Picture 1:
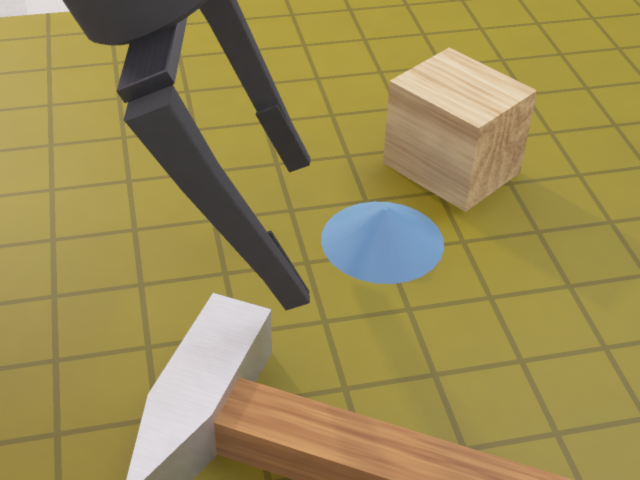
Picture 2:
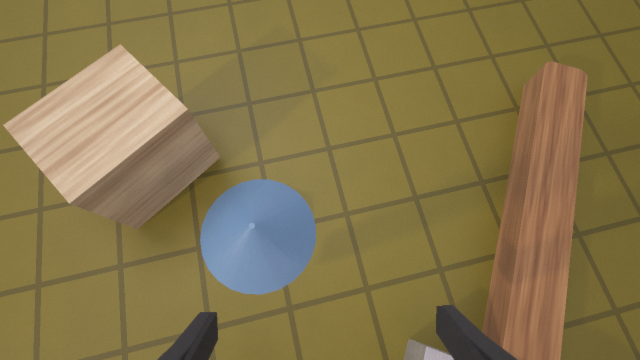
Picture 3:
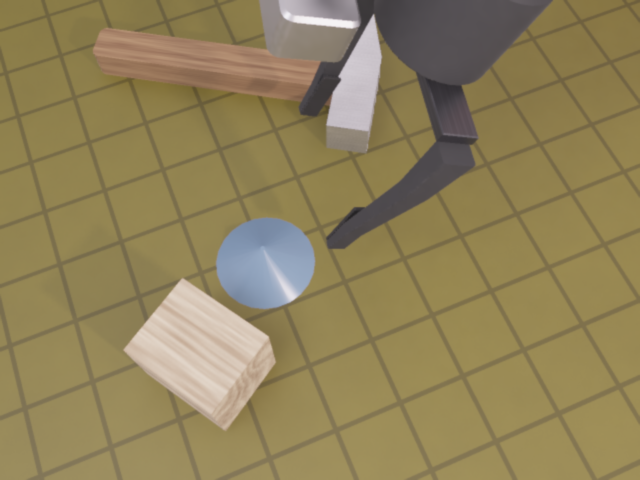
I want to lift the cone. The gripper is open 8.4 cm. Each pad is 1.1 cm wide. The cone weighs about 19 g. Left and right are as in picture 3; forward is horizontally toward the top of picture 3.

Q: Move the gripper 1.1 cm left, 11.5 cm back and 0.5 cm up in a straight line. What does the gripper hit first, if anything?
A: Nothing
